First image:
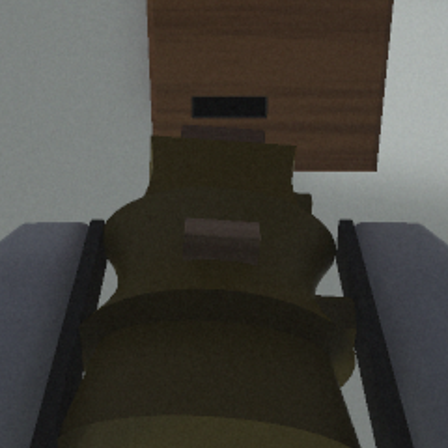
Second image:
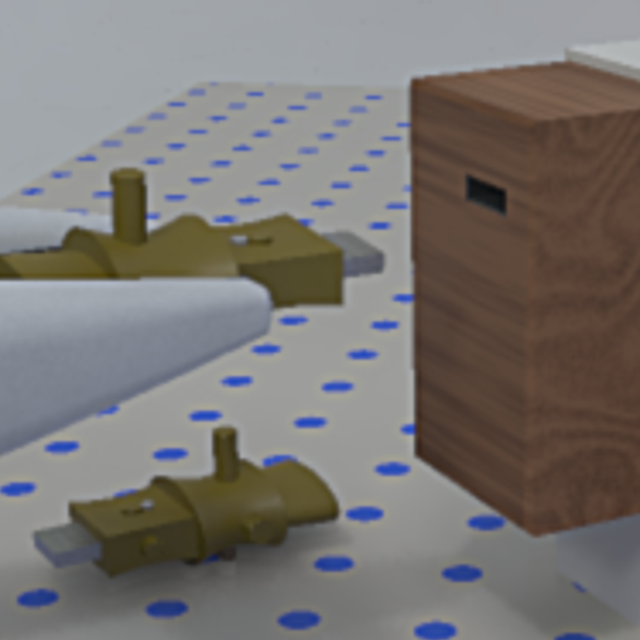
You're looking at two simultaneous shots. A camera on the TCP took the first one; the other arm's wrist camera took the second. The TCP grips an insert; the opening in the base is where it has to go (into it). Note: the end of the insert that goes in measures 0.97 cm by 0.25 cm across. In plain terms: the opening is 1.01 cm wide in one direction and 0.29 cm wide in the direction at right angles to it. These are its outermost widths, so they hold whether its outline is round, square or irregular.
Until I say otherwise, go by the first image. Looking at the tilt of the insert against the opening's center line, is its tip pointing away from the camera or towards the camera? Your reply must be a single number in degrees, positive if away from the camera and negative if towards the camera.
-1

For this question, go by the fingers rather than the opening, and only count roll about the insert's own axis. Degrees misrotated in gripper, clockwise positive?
+4°

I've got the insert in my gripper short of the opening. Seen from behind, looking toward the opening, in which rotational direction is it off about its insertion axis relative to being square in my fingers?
Clockwise

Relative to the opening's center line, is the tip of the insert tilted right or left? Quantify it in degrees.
Right, 1°

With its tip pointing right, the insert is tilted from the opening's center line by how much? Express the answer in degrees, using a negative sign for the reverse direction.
1

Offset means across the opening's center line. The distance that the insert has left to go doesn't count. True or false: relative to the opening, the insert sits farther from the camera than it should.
False

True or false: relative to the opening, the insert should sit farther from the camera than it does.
True

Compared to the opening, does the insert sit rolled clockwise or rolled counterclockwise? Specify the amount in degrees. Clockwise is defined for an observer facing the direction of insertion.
Clockwise, 4°

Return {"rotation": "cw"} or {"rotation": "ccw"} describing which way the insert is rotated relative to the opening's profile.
{"rotation": "cw"}

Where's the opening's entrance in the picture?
(229, 107)

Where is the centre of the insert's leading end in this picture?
(222, 136)

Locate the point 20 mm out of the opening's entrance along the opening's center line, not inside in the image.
(231, 181)

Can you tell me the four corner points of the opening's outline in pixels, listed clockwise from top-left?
(193, 98), (265, 98), (265, 116), (194, 116)

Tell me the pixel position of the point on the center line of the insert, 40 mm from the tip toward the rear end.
(212, 402)

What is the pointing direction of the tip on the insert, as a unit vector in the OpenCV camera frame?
[0.02, -0.45, 0.89]

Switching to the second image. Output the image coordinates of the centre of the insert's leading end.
(366, 251)

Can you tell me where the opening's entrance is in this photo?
(486, 195)

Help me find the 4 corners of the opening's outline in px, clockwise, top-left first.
(466, 176), (505, 192), (505, 214), (466, 198)

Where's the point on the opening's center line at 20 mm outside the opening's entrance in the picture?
(342, 215)

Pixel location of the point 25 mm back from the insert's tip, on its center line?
(177, 276)

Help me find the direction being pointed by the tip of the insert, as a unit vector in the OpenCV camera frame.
[0.87, -0.20, 0.44]

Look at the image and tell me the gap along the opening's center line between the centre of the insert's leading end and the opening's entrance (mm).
17.4 mm

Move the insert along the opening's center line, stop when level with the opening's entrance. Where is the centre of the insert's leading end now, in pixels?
(489, 232)

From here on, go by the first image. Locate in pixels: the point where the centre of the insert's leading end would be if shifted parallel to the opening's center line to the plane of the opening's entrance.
(222, 77)
